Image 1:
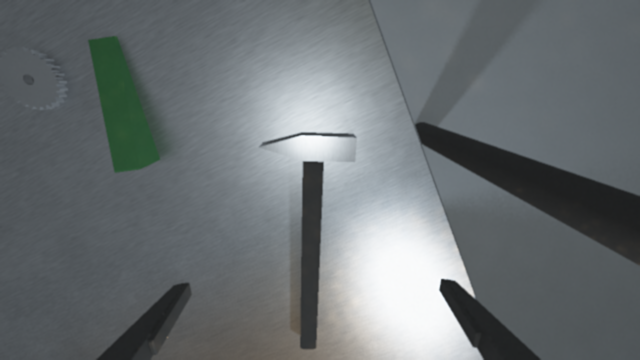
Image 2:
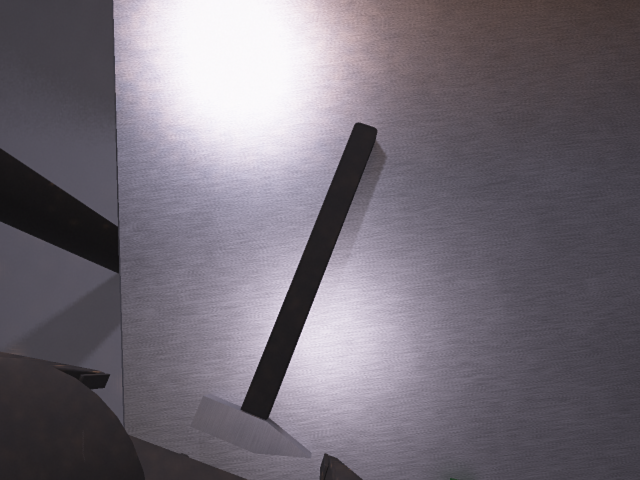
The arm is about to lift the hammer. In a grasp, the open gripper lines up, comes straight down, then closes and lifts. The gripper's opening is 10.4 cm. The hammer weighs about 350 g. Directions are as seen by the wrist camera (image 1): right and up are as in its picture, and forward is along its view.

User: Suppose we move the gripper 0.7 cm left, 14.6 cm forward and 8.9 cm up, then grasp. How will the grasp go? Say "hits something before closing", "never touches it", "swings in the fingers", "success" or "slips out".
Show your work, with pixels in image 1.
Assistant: Open fingertips: (257, 134) and (364, 133)
Their height above the table: 0.4 cm
Way in: clear.
The fingers overlap it by 1.9 cm from their tips.
They meet a corner or a slope.
That's too steep for friction to hold.
Answer: slips out
